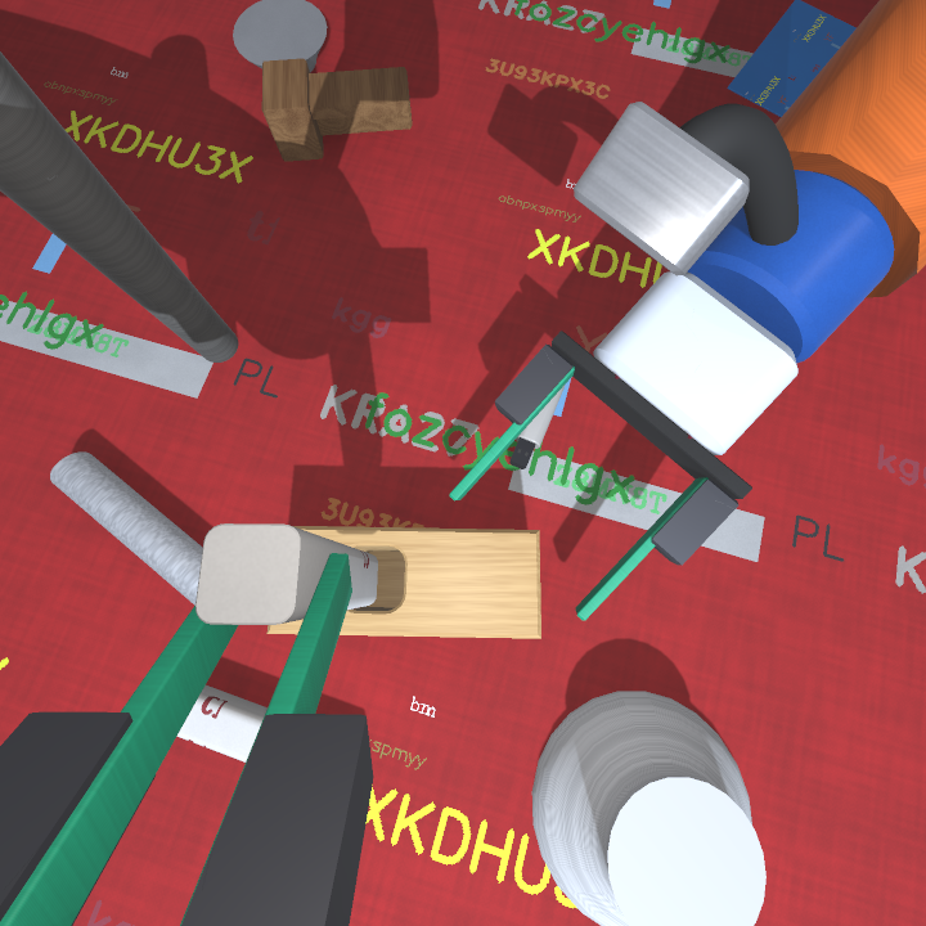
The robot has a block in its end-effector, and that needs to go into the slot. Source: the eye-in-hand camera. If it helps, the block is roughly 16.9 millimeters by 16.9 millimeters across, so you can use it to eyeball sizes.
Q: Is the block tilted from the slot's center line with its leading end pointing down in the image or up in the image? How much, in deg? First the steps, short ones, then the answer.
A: Leading end at (352, 579)
50 mm back along its center line: (306, 576)
If it were straight, that would be at (306, 576)
The difference has a component of 0.0 px up in the image
At about 4.38 px/mm, that's 0.0 / 4.38 = 0.0 mm
Its back end leans asin(0.0 / 50) = 0° that way
So: 0°
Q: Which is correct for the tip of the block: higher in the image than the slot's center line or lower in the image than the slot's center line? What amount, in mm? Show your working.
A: Leading end at (352, 579), slot at (372, 577)
Gap along the axis ≈ 25.4 mm
Pushed straight in, it lands at (366, 580)
Its miss has a component of 2.4 px down in the image
Scale that way ≈ 2.69 px/mm
Offset = 2.4 / 2.69 = 0.9 mm
So: lower, 0.9 mm
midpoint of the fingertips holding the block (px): (294, 570)
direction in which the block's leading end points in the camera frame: [0.00, 0.24, 0.97]
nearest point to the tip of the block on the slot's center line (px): (359, 576)
